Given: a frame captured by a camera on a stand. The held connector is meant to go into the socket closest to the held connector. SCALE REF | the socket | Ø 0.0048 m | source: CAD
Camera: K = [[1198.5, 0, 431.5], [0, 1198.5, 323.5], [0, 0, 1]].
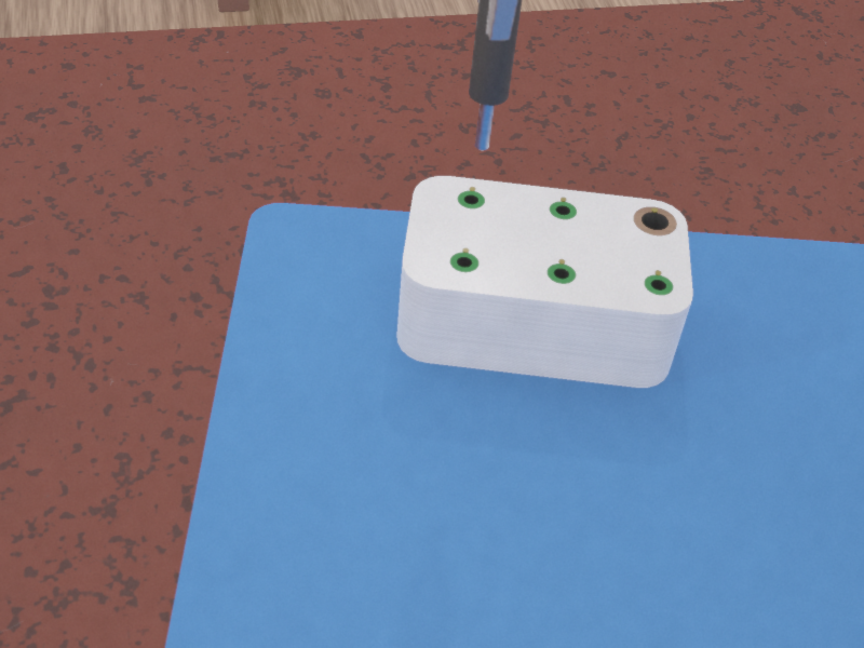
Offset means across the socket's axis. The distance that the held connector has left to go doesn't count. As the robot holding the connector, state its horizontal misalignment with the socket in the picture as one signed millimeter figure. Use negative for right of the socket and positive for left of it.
-1 mm

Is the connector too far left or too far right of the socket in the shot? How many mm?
Right, 1 mm

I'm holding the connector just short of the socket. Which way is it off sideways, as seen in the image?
Right.

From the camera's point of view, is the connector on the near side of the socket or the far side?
The far side.
